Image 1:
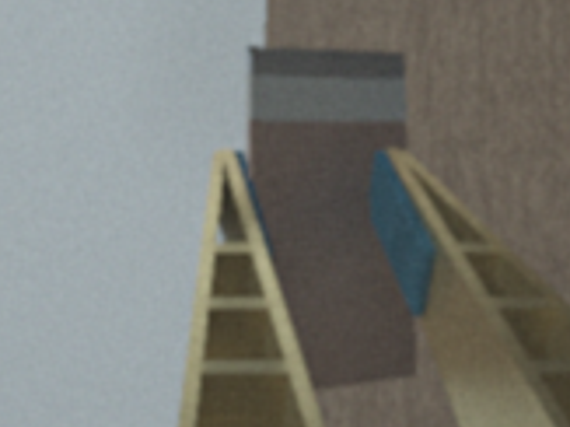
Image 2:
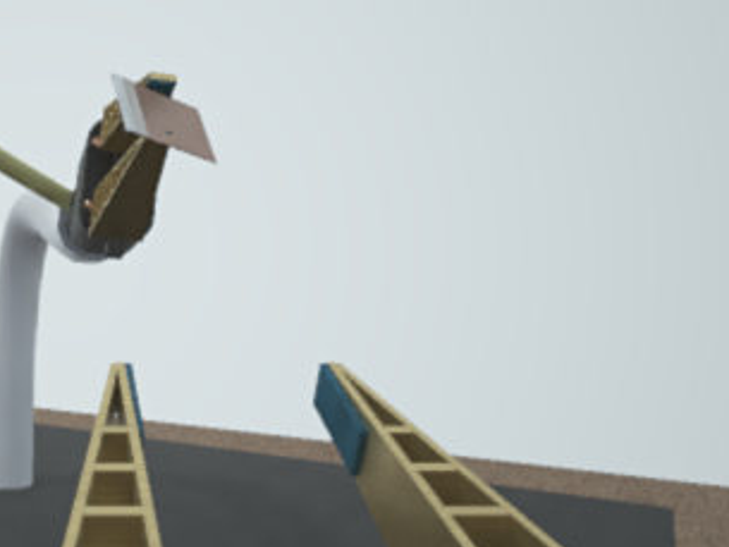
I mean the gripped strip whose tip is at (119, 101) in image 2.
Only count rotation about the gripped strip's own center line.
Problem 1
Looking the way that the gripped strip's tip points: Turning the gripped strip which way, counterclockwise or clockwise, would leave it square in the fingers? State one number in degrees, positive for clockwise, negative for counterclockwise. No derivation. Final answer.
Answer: -27
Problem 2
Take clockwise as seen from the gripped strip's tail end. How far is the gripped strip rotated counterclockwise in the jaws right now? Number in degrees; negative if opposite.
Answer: -27
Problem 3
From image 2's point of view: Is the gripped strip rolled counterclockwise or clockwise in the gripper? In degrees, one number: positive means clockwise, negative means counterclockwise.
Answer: -27
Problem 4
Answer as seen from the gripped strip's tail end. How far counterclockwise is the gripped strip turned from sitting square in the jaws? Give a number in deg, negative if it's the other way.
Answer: -27
